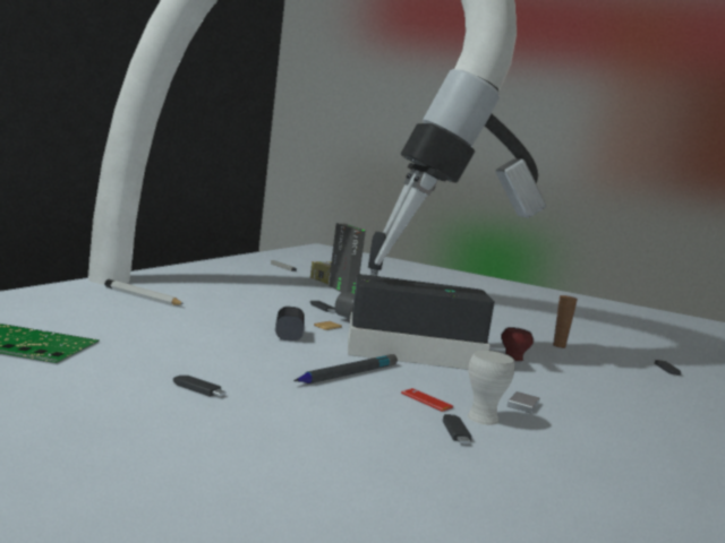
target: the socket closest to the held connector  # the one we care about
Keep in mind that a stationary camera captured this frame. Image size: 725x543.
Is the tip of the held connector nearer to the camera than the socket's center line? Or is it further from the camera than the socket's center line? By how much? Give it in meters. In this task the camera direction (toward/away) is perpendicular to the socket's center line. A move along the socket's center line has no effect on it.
Hard to tell from this view: somewhere between 0.0050 m nearer and 0.0200 m further. A closer look or another angle would help.

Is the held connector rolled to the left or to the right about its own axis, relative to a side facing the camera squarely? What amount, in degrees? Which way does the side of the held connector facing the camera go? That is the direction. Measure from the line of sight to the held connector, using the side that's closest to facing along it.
Hard to tell from this view: somewhere between 51° left and 13° right. A closer look or another angle would help.

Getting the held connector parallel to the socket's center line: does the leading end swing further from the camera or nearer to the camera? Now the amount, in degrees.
Unclear from this view: somewhere between 25° nearer and 7° further. A closer look or another angle would help.

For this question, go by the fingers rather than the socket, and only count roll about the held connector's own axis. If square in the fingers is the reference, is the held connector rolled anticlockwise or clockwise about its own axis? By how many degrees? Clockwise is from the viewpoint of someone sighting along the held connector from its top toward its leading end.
Can't tell exactly from this view: somewhere between 67° clockwise and 3° clockwise. A closer look or another angle would help.

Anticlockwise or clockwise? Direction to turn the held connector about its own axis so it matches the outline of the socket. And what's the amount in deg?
Hard to tell from this view: somewhere between 2° clockwise and 61° anticlockwise. A closer look or another angle would help.

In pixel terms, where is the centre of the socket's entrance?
(366, 280)

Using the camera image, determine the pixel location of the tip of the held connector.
(373, 275)

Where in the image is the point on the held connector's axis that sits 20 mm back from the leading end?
(376, 256)

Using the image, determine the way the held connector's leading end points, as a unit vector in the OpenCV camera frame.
[-0.14, 0.95, 0.28]

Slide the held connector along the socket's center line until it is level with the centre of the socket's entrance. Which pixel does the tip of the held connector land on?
(372, 280)

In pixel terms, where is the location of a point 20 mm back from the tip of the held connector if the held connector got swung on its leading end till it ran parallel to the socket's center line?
(376, 255)
